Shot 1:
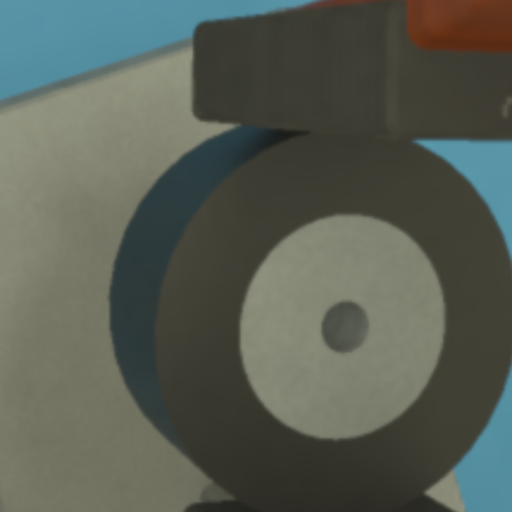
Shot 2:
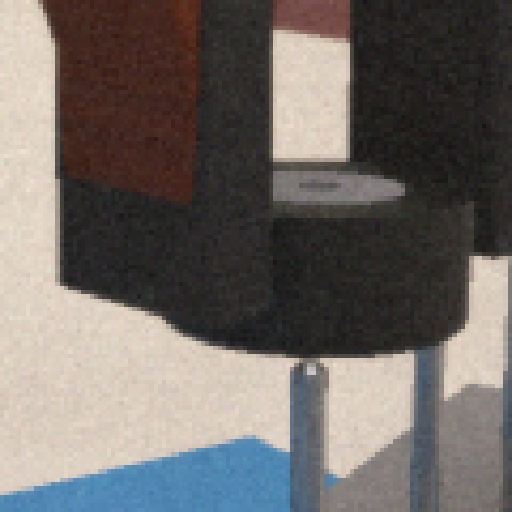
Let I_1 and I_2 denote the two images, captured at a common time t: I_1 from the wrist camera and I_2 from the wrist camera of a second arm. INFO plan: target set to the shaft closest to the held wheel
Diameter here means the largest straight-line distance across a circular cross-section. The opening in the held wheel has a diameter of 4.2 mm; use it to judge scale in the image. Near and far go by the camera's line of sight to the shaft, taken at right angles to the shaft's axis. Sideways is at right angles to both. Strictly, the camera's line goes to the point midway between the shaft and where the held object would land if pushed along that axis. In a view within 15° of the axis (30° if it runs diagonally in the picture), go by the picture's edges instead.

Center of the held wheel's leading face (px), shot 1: [277, 296]
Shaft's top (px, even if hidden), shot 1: [277, 307]
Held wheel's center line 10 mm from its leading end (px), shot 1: [324, 317]
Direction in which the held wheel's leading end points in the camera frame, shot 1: [-0.31, -0.04, 0.95]
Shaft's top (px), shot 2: [309, 361]
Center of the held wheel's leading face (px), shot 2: [313, 318]
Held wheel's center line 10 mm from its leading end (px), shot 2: [316, 224]
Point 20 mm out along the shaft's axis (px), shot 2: [312, 176]
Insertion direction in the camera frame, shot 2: [-0.03, 0.98, 0.22]
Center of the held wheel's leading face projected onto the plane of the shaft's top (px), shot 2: [312, 370]
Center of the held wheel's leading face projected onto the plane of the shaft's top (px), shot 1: [254, 286]
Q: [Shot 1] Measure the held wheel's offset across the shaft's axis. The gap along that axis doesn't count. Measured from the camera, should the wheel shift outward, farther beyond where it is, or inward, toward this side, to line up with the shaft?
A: Outward
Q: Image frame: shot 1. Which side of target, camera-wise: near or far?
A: Near.
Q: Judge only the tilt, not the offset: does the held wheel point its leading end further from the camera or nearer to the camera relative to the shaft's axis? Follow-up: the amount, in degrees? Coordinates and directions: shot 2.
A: Nearer, 0.9°
